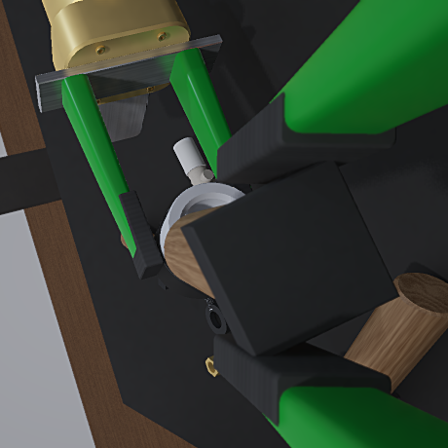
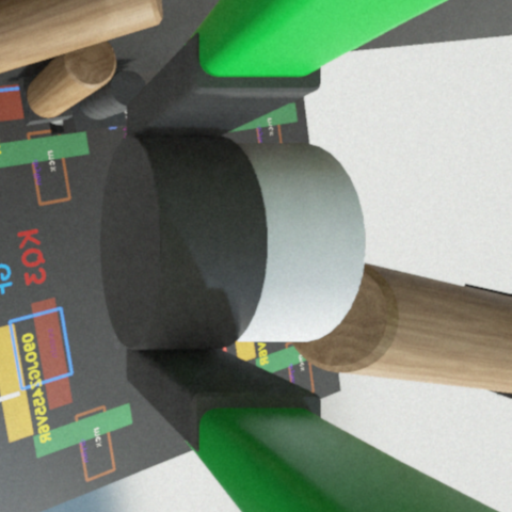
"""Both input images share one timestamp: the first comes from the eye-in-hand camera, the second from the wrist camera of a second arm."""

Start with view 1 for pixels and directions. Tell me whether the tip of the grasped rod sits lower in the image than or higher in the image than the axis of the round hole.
Lower
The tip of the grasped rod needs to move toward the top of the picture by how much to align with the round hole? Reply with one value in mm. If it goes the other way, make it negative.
16.5
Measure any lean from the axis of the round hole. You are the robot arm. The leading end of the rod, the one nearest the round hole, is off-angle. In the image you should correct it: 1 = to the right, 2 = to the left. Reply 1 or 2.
2
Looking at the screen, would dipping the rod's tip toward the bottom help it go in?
Yes
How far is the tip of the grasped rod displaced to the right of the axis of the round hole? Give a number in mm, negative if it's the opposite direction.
-13.3
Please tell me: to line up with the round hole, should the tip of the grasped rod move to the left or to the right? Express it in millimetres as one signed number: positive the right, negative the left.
13.3
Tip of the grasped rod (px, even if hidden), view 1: (199, 248)
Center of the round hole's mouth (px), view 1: (217, 226)
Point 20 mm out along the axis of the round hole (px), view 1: (232, 206)
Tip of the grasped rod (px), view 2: (331, 313)
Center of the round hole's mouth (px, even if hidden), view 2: (293, 242)
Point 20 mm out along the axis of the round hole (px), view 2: (382, 241)
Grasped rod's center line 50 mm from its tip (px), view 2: (453, 335)
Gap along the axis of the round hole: 16.8 mm
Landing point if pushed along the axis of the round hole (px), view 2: (264, 313)
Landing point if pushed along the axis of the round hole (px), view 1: (189, 262)
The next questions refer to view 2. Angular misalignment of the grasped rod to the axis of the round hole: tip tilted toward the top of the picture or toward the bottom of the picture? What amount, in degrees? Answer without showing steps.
Up, 8 degrees
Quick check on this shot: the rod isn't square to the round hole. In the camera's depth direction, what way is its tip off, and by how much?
Toward the camera, 21°
